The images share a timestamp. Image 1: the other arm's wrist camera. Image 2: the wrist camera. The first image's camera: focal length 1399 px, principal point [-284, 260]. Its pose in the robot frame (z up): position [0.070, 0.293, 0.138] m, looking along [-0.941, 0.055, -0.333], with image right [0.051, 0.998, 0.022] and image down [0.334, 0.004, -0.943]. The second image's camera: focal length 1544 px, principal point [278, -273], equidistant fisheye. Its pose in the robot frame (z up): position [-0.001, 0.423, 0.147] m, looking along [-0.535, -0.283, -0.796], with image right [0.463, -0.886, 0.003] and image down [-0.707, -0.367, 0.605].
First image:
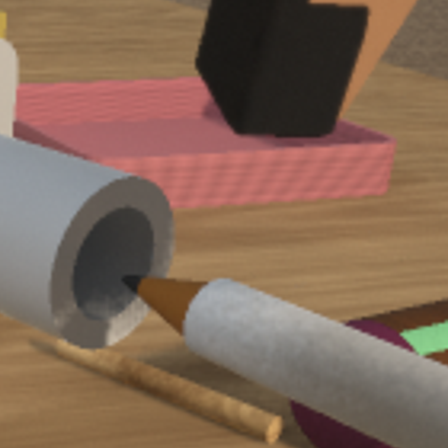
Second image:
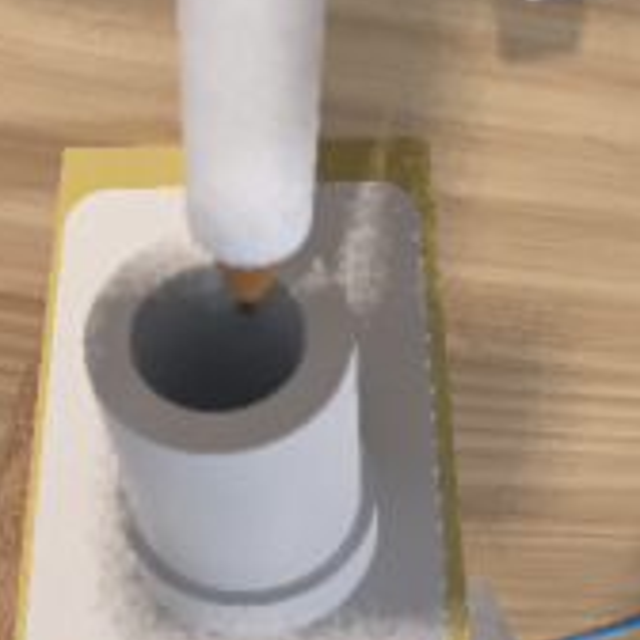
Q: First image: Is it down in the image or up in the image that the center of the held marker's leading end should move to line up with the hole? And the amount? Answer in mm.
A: Up, 1 mm
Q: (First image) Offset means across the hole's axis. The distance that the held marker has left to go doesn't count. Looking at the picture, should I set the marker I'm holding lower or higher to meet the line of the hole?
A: higher
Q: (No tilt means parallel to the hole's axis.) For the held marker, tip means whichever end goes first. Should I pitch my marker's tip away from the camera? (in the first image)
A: No.
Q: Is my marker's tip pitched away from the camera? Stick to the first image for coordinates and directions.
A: Yes.
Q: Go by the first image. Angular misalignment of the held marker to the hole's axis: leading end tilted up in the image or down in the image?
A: Up
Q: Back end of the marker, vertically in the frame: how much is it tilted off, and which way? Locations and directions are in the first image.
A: 2°, down
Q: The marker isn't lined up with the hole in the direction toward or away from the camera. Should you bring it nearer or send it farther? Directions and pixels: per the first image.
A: Farther
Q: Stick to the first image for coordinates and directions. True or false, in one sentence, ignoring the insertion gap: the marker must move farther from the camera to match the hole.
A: True, it must move farther from the camera.
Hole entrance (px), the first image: [114, 264]
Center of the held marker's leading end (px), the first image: [124, 278]
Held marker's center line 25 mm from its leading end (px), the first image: [262, 338]
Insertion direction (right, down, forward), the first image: [-0.56, -0.29, 0.78]
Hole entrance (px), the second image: [217, 335]
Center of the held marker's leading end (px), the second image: [247, 309]
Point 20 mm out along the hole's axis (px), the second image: [198, 226]
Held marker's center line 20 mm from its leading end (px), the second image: [248, 193]
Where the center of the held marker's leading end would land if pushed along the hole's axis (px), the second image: [251, 334]
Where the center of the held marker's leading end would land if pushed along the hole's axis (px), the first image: [98, 268]
